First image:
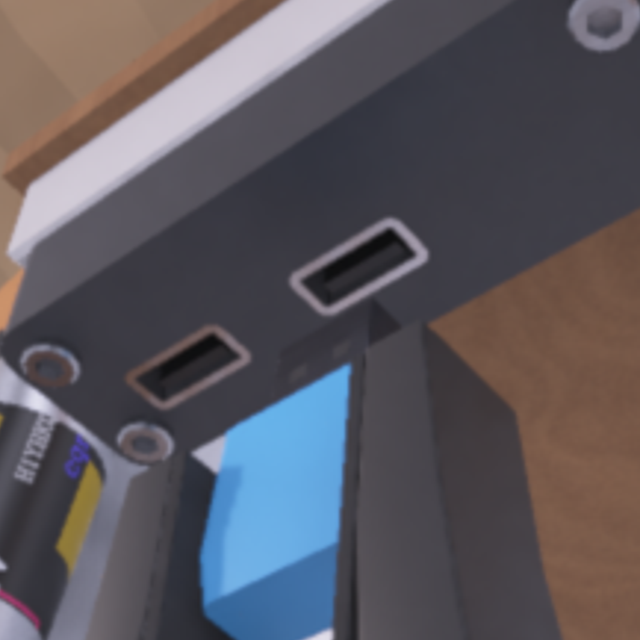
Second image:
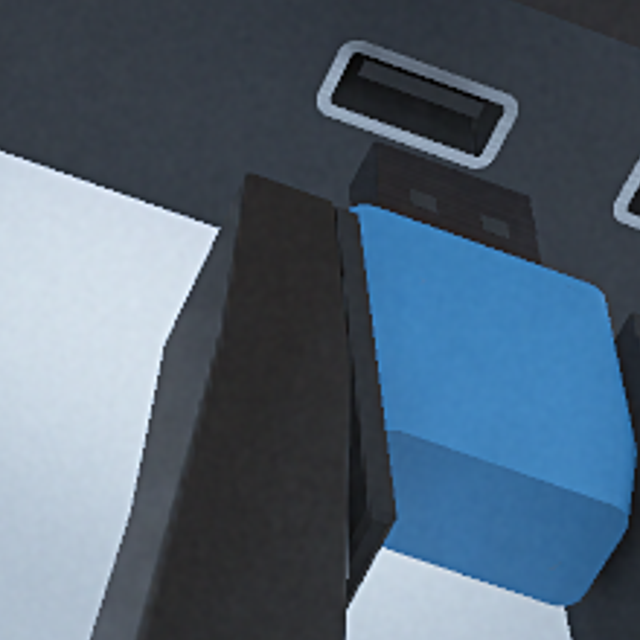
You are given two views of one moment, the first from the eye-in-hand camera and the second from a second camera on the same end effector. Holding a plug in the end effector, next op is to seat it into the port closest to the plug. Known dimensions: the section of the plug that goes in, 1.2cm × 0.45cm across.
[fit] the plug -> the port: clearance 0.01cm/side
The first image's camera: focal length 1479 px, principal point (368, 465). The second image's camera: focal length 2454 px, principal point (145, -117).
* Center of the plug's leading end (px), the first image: (339, 338)
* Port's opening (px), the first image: (358, 267)
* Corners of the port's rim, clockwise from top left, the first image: (297, 280), (391, 224), (419, 255), (326, 308)
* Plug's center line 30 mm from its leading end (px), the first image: (307, 570)
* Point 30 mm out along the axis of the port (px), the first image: (339, 485)
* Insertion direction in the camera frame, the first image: [0.05, -0.73, 0.68]
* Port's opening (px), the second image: (417, 104)
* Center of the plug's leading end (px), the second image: (439, 191)
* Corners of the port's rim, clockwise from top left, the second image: (353, 49), (507, 106), (479, 158), (327, 102)
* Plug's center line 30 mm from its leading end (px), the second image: (472, 480)
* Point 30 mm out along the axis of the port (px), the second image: (455, 343)
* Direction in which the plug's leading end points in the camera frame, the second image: [0.04, -0.45, 0.89]
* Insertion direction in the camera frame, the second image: [0.02, -0.41, 0.91]
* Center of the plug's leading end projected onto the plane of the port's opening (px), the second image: (427, 116)
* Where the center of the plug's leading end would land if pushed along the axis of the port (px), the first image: (346, 268)

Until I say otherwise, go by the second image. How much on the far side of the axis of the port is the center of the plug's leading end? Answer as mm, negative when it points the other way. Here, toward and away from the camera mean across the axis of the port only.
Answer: 1.1

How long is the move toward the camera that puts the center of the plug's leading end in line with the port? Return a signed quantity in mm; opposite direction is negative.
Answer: 1.1

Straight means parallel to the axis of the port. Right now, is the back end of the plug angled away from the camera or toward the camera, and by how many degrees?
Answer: Away from the camera, 2 degrees

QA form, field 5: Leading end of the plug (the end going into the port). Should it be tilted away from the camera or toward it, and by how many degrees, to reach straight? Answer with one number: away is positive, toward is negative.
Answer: 2°

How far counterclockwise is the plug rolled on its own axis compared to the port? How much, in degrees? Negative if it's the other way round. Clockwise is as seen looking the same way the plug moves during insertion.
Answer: 0

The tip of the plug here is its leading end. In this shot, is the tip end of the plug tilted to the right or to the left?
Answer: It's tilted to the right.

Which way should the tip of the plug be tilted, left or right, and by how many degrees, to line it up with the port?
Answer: Left, 2 degrees

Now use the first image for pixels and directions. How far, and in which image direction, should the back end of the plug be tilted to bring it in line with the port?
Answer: 2° to the right

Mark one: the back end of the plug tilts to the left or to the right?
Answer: left
